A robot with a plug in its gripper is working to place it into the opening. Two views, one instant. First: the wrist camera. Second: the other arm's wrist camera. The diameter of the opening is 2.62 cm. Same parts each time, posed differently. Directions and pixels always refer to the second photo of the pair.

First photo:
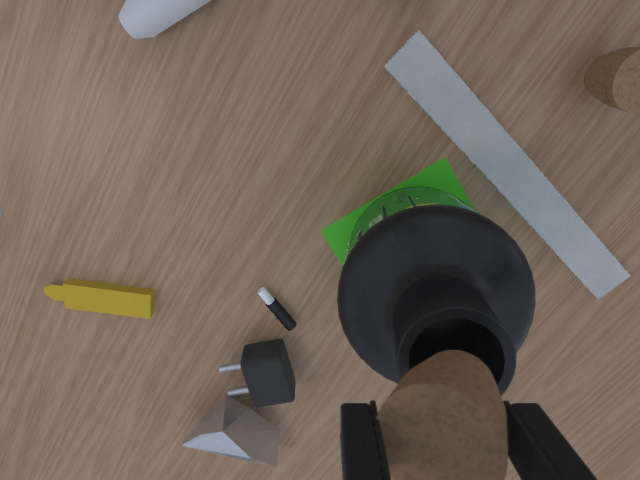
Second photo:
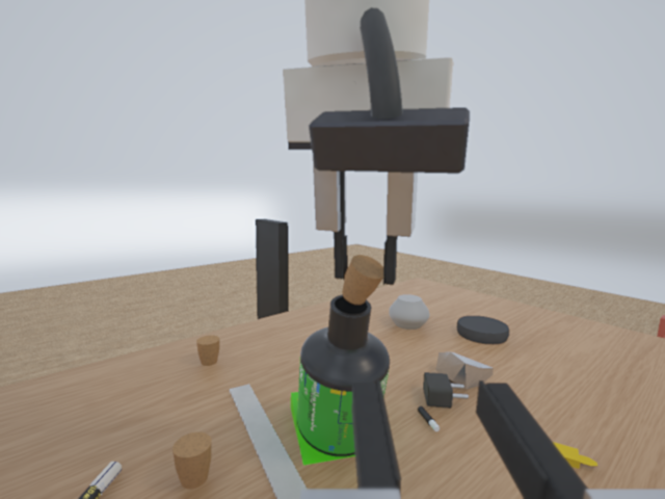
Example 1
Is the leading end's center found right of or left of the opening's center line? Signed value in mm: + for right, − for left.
1.2
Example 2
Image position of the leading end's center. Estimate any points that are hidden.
[353, 295]
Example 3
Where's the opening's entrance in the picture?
[350, 304]
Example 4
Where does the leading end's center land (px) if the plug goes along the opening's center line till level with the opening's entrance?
[352, 303]
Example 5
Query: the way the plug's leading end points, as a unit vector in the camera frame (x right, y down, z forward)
[-0.34, 0.78, 0.52]
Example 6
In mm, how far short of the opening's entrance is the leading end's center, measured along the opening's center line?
7.0 mm

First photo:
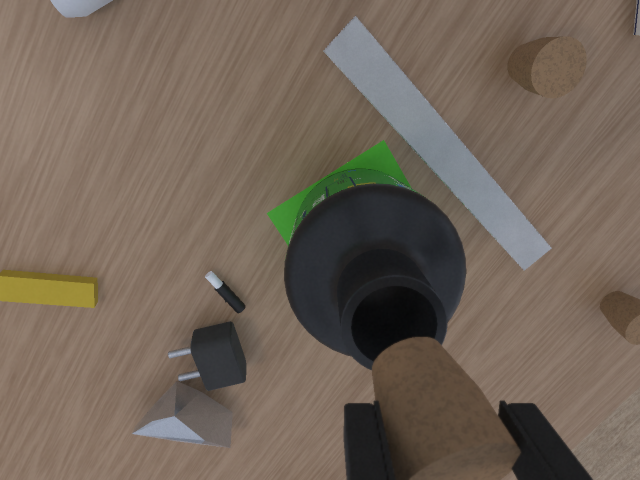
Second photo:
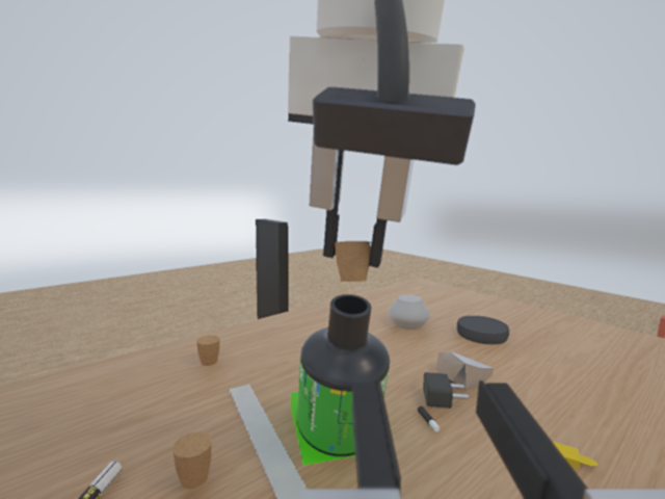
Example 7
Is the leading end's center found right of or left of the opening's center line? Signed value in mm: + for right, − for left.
0.0
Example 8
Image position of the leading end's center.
[353, 281]
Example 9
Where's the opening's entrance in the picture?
[350, 304]
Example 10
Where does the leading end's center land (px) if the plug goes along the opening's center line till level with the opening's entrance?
[350, 304]
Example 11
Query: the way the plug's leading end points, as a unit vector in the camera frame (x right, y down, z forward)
[0.02, 1.00, -0.06]
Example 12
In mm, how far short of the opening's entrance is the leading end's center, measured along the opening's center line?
20.8 mm

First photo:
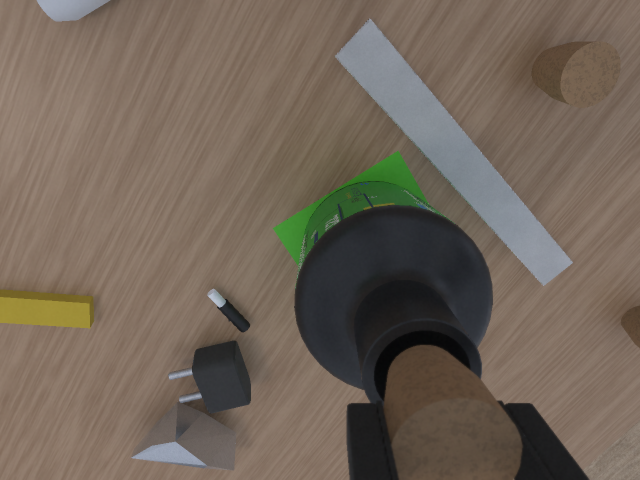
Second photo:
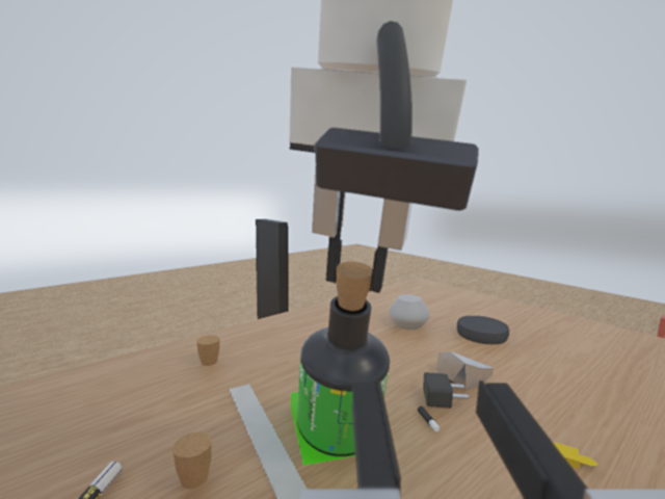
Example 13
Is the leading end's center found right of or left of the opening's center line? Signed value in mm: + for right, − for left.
0.0
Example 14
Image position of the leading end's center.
[351, 303]
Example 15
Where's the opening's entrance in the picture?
[350, 304]
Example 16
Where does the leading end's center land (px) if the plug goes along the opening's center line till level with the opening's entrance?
[350, 304]
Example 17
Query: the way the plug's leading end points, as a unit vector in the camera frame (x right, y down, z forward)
[-0.08, 0.91, 0.41]
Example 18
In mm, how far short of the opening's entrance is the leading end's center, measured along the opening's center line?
1.3 mm

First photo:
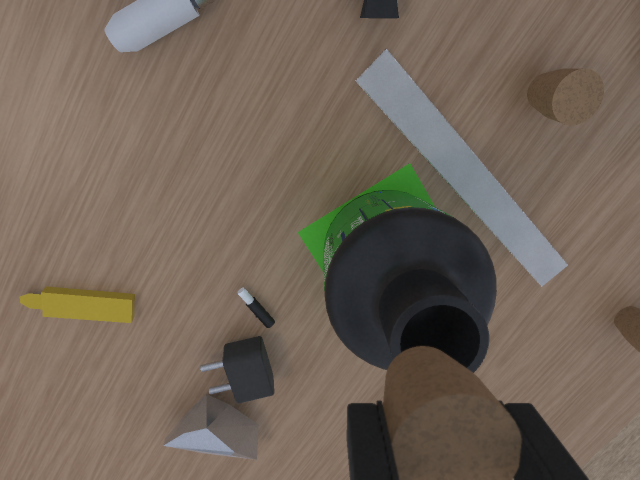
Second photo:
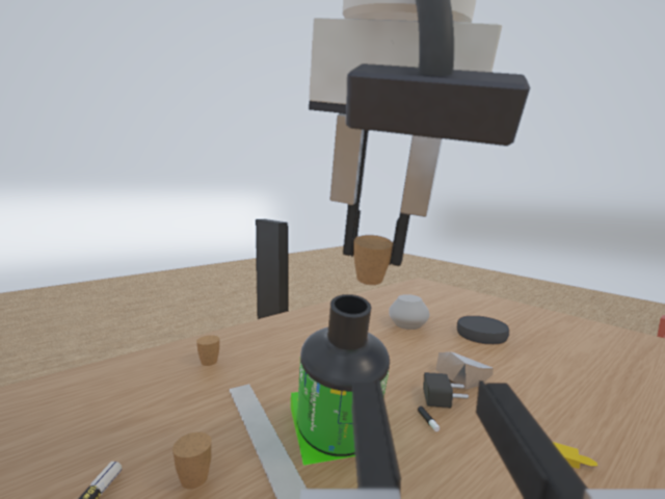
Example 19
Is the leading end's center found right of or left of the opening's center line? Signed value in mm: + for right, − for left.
11.7
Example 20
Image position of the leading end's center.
[369, 278]
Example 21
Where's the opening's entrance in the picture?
[350, 304]
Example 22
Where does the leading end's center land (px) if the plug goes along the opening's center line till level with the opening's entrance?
[365, 309]
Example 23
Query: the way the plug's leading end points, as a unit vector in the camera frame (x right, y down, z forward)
[-0.05, 0.91, 0.41]
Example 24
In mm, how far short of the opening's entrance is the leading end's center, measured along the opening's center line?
27.1 mm
